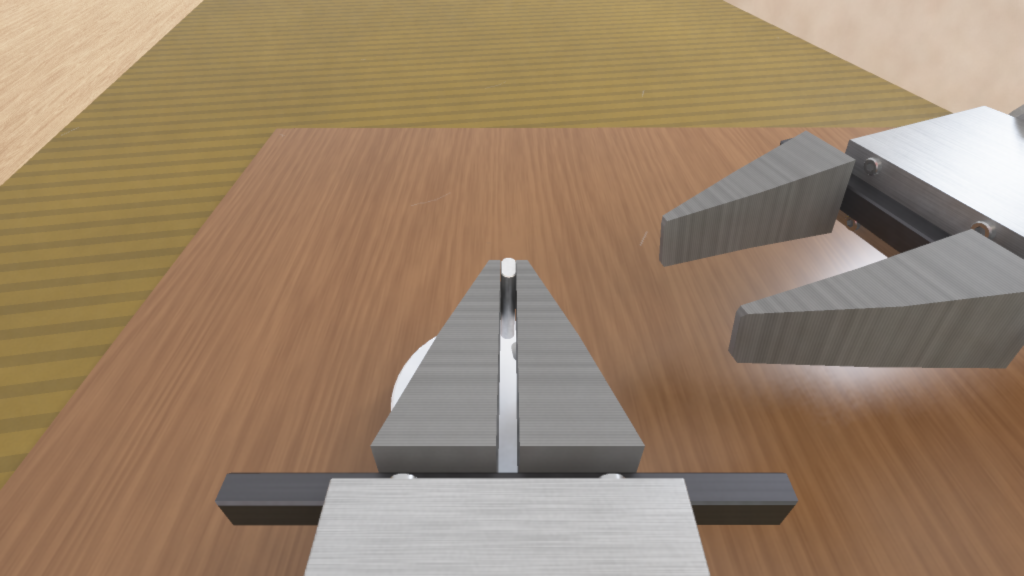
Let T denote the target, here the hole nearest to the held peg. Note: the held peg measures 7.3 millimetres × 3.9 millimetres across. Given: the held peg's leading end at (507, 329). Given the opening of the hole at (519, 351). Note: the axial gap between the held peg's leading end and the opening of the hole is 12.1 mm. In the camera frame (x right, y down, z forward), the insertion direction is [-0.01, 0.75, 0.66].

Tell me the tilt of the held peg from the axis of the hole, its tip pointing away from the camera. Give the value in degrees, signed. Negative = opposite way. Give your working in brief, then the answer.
If it were straight, the held peg would be seen about 44° from end-on
It's seen about 42° from end-on
Its top leans 44 - 42 = 2° closer to the camera, so its tip points farther from the camera
Answer: 2

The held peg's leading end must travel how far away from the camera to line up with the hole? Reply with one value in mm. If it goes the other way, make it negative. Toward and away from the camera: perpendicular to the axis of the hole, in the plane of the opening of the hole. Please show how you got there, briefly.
Tip at (507, 329), hole at (519, 351)
Gap along the axis ≈ 12.1 mm
Pushed straight in, it lands at (507, 358)
Its miss has a component of 7.1 px closer to the camera
Scale that way ≈ 2.51 px/mm
Offset = 7.1 / 2.51 = 2.8 mm
Answer: 2.8

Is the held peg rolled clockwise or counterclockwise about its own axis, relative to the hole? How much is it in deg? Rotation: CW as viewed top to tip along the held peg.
9 degrees clockwise

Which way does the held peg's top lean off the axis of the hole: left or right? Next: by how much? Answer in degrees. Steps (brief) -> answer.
Tip at (507, 329)
20 mm back along its center line: (508, 278)
If it were straight, that would be at (507, 275)
The difference has a component of 1.0 px right
At about 3.88 px/mm, that's 1.0 / 3.88 = 0.3 mm
Its top leans asin(0.3 / 20) = 1° that way, so its tip points left
Answer: 1 degree right

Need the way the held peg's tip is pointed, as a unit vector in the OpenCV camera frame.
[-0.02, 0.72, 0.69]

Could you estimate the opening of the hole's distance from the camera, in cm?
15.7 cm

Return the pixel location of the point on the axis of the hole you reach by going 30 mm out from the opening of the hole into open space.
(521, 275)
